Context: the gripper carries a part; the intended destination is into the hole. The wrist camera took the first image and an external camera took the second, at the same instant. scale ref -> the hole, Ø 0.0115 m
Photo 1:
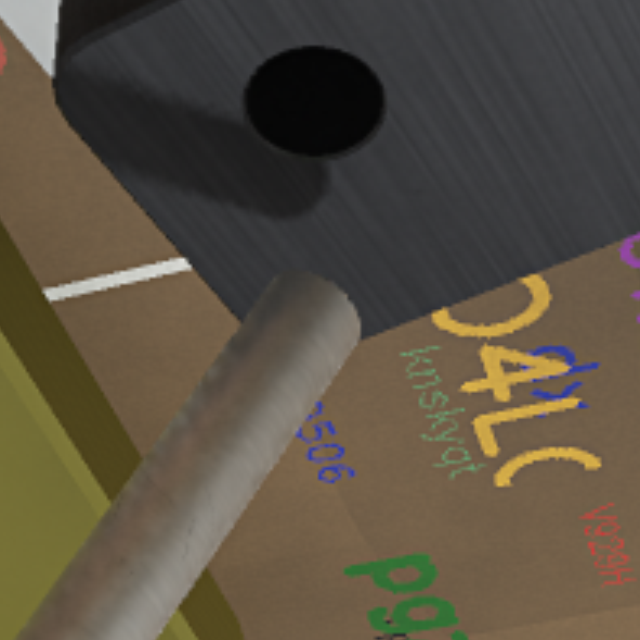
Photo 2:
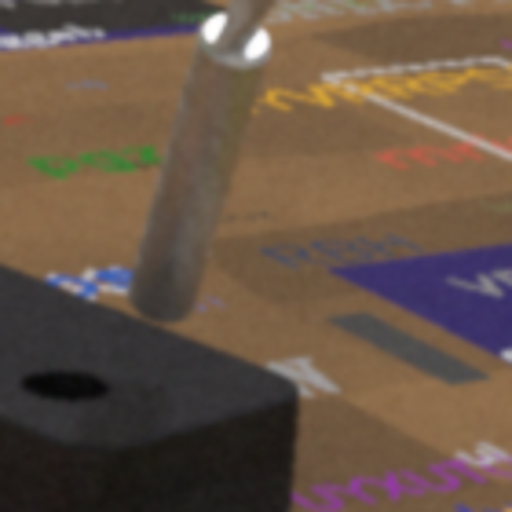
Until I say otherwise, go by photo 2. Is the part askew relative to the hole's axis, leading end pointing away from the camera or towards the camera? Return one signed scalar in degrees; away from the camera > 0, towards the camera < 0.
27

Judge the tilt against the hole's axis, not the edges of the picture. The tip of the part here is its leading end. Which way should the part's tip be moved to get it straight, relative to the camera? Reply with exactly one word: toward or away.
toward
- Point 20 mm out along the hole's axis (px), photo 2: (75, 234)
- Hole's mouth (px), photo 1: (314, 105)

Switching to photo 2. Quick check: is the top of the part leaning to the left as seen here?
No.

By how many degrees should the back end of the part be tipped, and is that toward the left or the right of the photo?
8°, toward the left.
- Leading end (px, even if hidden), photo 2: (159, 302)

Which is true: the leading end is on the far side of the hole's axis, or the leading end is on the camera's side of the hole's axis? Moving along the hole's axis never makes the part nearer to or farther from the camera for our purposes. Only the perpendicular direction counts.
Far side

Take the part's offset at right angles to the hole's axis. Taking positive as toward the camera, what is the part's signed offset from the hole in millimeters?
-3.8 mm
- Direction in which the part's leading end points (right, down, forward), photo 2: [-0.18, 0.78, 0.60]
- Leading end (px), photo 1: (319, 304)
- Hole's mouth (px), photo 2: (64, 384)
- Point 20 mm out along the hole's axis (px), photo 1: (313, 288)
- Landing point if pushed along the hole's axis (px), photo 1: (320, 212)
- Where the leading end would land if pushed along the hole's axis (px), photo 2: (153, 381)
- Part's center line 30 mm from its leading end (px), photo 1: (142, 557)
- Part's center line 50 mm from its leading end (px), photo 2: (242, 14)

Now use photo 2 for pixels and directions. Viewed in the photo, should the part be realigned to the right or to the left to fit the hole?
Left

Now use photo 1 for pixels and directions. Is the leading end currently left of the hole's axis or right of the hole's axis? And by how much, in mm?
Right, 0.5 mm
